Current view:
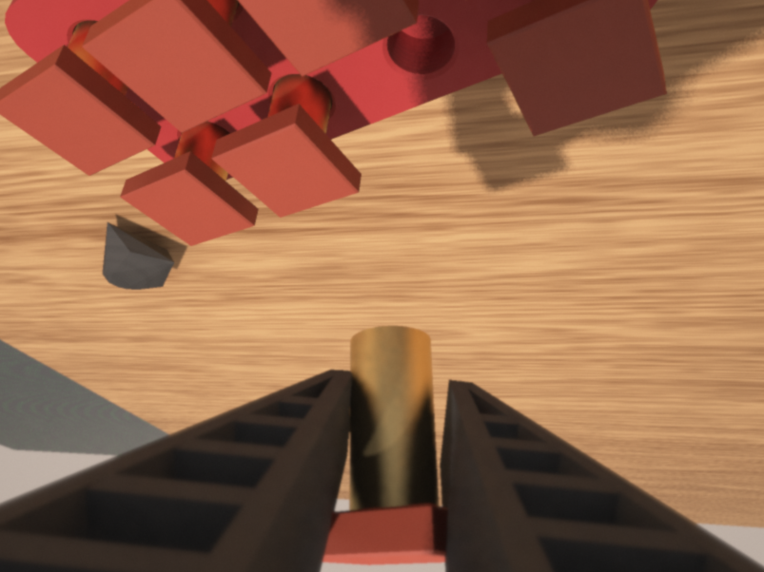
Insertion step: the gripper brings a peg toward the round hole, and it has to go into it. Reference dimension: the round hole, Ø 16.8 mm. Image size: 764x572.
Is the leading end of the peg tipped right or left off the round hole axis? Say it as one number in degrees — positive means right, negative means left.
-6
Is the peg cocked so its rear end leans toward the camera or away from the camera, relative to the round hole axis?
Away
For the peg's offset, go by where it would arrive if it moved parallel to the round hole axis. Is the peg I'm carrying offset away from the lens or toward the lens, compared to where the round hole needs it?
It's offset away from the lens.
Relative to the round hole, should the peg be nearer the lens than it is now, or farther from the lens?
Nearer
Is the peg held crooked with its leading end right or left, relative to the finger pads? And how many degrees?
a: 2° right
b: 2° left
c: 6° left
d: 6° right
c
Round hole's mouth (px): [420, 49]
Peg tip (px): [390, 341]
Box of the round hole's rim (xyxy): [386, 18, 454, 76]
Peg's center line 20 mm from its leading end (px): [392, 440]
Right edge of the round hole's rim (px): [454, 51]
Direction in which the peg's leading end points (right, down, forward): [-0.01, -0.92, 0.39]
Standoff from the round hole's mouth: 77.6 mm
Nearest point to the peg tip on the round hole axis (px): [392, 332]
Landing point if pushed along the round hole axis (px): [418, 64]
